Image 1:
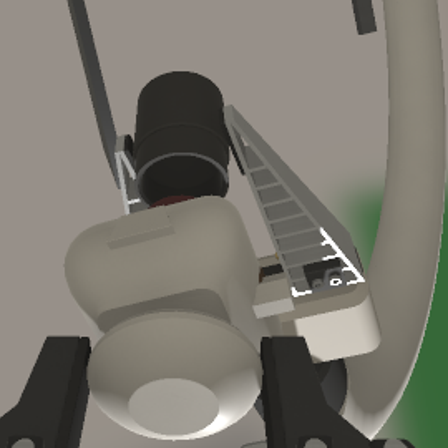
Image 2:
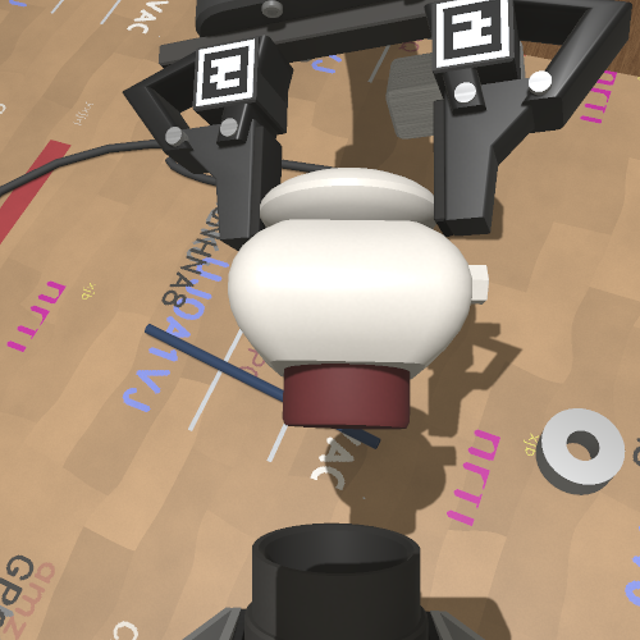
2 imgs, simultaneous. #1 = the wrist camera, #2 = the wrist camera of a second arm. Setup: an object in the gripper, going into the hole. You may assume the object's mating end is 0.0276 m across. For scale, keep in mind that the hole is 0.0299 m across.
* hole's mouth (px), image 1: [181, 186]
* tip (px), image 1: [181, 228]
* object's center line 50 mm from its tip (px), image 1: [174, 385]
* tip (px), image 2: [345, 426]
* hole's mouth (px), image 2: [335, 546]
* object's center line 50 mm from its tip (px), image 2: [349, 206]
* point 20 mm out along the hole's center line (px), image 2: [336, 449]
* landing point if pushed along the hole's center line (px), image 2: [345, 536]
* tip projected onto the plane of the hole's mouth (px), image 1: [180, 172]

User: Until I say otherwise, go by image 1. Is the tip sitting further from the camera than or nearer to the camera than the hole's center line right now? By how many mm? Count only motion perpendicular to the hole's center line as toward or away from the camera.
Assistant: nearer, 7.5 mm

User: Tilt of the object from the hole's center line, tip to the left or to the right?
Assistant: right

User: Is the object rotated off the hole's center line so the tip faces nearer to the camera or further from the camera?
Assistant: further
